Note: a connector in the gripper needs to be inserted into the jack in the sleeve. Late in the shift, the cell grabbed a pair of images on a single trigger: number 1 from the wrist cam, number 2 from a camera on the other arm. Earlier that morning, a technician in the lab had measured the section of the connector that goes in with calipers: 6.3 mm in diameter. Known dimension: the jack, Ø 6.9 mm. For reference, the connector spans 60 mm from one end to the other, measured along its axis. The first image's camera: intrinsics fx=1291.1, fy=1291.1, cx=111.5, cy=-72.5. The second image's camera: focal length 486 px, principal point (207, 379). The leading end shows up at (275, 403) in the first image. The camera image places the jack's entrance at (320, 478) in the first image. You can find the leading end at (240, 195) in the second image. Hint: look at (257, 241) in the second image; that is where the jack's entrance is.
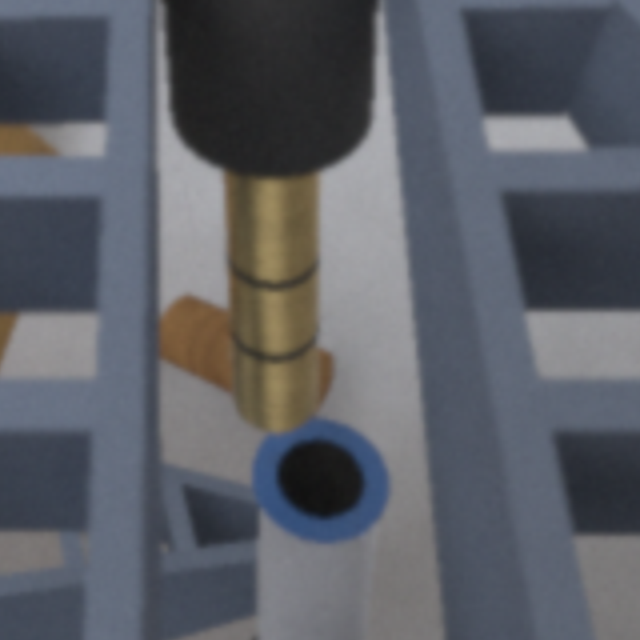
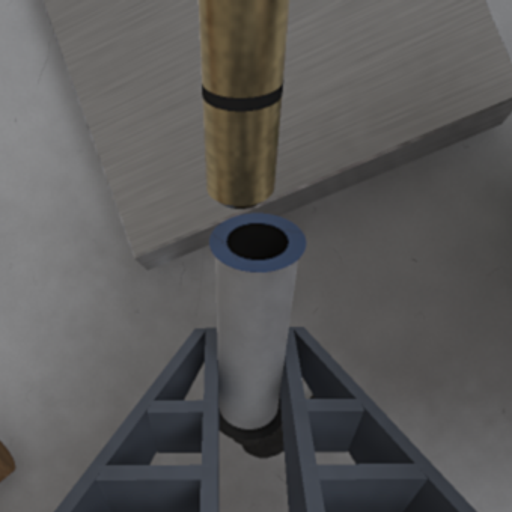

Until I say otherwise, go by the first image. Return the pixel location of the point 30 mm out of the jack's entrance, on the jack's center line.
(335, 205)

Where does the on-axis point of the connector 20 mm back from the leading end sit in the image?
(272, 218)

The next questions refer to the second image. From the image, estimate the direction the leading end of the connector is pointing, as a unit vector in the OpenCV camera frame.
[0.04, 0.60, 0.80]

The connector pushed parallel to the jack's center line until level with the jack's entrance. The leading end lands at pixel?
(238, 259)

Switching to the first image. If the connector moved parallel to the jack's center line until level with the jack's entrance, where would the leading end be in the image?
(273, 461)

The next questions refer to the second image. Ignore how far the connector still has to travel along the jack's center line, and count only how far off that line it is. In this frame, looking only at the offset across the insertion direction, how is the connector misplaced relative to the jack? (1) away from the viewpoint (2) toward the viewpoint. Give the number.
2

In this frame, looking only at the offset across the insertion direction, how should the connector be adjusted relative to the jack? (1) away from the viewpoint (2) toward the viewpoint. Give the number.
1

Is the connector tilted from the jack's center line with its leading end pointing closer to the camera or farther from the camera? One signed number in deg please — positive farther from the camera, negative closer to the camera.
+1

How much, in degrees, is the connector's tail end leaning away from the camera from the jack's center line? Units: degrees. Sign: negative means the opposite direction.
-1
